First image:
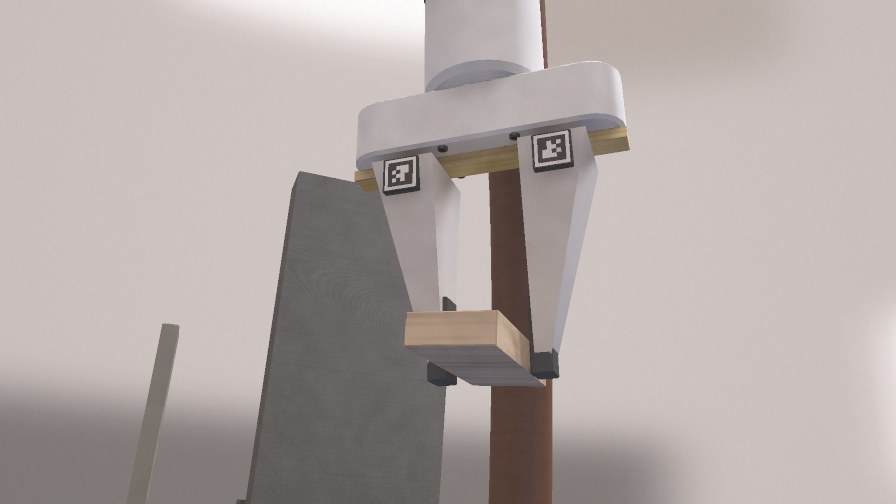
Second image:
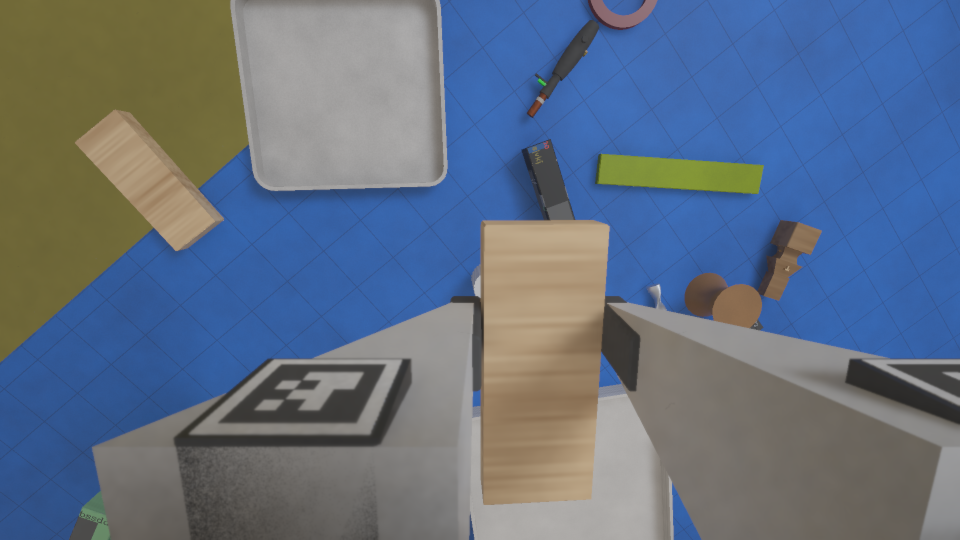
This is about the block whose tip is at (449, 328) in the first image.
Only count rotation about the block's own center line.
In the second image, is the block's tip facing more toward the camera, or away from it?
Away
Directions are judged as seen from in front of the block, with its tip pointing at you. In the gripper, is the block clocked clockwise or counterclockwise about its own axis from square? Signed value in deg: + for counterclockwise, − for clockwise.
-4.2
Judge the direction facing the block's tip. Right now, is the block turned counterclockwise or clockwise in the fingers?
Clockwise
